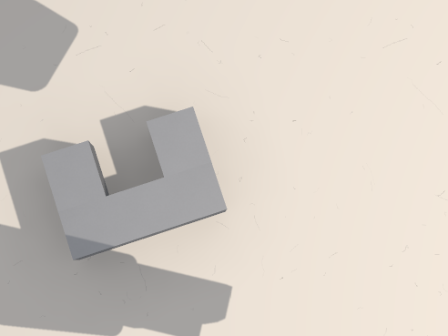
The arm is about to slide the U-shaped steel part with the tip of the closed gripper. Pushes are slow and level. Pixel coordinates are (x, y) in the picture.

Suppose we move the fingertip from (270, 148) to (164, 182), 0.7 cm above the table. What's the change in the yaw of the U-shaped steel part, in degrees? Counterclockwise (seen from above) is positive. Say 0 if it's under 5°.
0
